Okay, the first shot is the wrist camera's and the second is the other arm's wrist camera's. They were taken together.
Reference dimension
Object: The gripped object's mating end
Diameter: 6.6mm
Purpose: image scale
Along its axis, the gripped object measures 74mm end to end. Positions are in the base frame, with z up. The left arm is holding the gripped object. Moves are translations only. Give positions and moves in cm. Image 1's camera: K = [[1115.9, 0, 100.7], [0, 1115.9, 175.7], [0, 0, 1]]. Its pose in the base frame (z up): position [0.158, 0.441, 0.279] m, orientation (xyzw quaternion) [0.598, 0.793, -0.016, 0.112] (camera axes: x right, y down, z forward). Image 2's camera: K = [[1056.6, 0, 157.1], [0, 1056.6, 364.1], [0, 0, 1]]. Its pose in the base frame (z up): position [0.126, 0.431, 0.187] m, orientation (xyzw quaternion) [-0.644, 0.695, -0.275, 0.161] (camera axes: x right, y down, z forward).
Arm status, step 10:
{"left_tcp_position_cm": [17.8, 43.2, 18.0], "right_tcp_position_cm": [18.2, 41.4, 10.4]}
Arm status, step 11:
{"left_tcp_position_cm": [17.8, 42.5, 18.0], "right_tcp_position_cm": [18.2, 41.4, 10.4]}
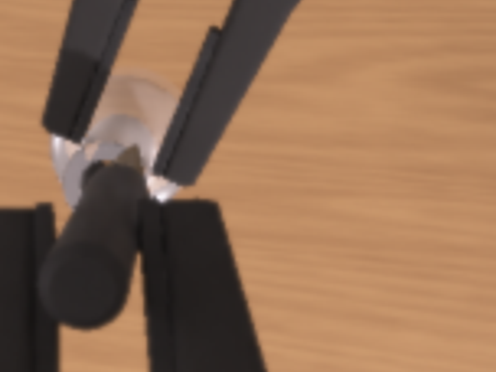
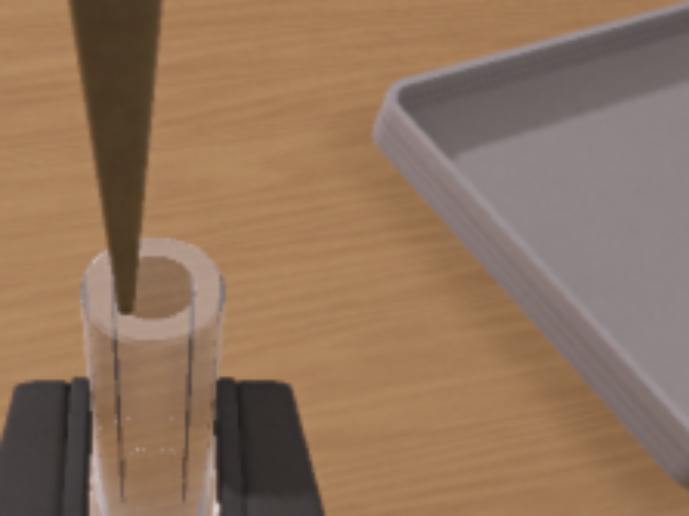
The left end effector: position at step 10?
[17.8, 43.2, 18.0]

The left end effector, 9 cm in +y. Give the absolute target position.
[17.8, 51.5, 18.0]
